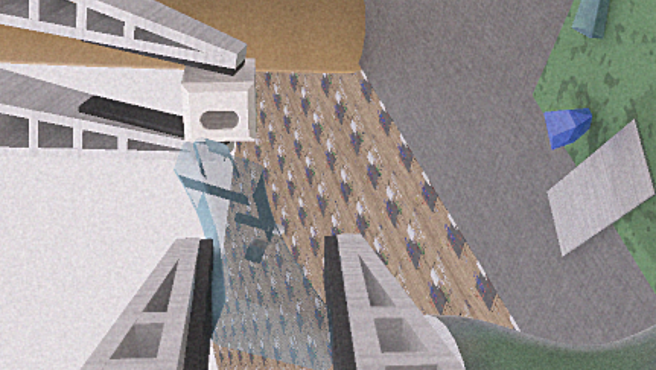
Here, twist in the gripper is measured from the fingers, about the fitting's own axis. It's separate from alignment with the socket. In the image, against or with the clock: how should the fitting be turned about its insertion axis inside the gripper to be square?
against the clock
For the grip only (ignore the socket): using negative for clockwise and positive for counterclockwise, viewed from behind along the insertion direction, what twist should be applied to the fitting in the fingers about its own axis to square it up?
22°
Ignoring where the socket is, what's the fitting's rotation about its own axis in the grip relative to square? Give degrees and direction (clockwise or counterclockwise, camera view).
22° clockwise
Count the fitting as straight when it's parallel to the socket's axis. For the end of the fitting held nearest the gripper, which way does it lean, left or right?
right
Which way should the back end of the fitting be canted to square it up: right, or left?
It should be canted left.
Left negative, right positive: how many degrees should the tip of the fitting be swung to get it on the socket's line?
9°
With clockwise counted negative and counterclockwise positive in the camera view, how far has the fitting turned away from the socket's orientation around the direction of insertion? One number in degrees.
-23°
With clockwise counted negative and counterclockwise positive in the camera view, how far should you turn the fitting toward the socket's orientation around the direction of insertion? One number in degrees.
+23°
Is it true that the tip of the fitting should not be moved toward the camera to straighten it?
No
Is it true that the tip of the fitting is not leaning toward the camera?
Yes
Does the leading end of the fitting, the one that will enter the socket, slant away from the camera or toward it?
away
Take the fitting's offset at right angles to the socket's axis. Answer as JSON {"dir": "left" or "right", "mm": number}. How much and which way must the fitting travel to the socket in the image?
{"dir": "right", "mm": 1}
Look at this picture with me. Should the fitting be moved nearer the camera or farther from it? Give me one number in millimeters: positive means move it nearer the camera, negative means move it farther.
-2 mm
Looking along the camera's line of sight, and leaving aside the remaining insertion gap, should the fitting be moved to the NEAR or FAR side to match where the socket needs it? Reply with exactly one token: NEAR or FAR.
FAR
